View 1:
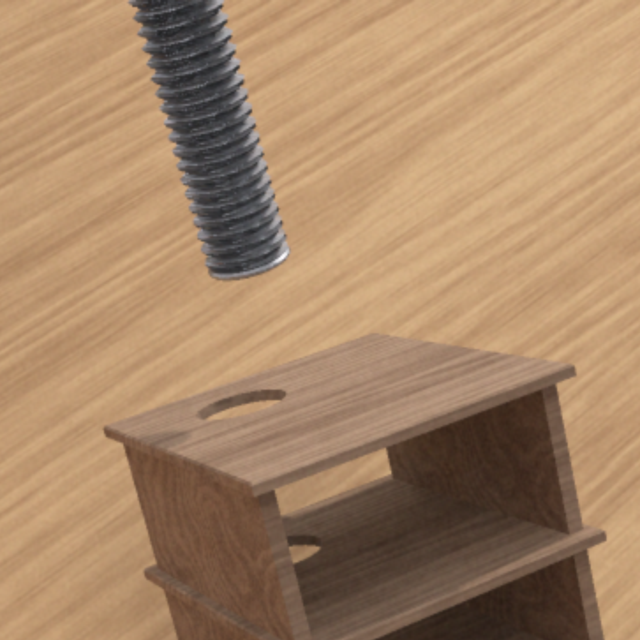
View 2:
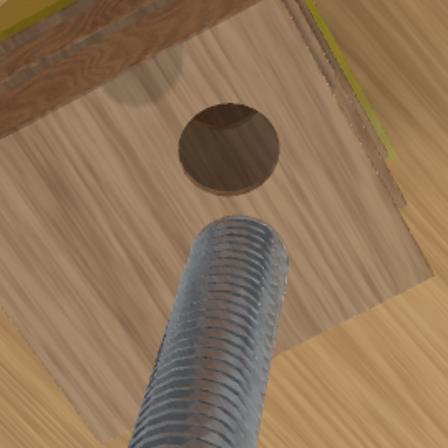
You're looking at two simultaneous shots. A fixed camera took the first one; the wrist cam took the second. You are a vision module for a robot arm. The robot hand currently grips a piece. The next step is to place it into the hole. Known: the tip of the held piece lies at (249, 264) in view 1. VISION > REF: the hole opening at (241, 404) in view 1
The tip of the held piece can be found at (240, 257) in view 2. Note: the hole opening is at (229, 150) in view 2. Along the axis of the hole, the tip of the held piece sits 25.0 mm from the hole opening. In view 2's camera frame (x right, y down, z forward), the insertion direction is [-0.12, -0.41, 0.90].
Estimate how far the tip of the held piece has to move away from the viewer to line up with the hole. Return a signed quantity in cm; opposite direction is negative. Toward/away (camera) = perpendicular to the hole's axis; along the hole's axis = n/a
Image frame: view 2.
-0.8
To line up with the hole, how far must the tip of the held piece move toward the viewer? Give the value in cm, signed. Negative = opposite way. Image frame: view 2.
+0.8
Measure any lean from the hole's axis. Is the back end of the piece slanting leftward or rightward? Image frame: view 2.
It slants leftward.
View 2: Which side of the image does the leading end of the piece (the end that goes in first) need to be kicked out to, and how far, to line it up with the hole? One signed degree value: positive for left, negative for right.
9.7°
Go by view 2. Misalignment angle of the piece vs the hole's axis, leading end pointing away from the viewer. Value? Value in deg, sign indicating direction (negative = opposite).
+2.0
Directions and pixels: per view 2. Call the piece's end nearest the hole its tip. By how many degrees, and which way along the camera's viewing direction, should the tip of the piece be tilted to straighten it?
2.0° toward the camera
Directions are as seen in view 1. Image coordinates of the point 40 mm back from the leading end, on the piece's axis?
(188, 46)
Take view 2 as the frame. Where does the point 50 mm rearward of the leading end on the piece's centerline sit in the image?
(196, 433)
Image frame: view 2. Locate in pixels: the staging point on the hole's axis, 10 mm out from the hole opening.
(232, 174)
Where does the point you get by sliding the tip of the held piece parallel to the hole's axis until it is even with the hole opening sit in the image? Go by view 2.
(231, 191)
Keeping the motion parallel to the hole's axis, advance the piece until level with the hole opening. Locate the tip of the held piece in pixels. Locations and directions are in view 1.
(281, 394)
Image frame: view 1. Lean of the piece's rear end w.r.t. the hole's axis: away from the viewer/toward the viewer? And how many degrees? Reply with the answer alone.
Toward, 9.7 deg
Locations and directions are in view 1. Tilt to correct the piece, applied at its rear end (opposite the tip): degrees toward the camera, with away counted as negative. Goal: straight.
-9.7°
